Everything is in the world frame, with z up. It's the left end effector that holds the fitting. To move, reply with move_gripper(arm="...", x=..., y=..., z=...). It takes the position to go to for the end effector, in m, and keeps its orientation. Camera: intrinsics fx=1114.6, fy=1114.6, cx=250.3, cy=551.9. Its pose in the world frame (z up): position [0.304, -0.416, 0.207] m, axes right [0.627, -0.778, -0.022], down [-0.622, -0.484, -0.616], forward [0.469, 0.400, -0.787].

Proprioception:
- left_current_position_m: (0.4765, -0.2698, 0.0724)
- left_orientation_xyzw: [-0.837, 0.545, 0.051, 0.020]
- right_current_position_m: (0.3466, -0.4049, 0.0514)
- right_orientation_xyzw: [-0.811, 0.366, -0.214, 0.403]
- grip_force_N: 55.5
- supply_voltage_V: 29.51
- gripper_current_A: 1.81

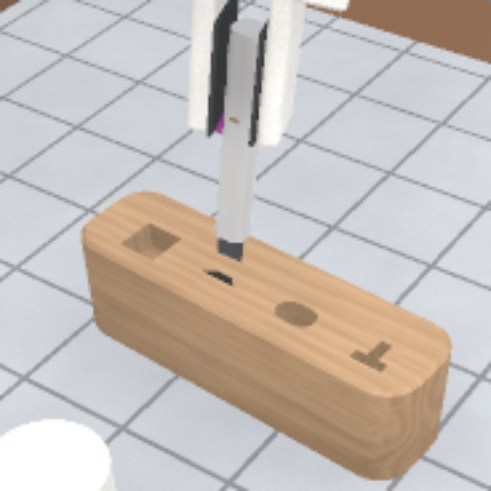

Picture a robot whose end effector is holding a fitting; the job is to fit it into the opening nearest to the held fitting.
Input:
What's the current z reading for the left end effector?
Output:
0.0724

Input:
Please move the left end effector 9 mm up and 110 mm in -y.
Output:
move_gripper(arm="left", x=0.4765, y=-0.3798, z=0.0814)

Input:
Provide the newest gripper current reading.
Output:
1.81 A
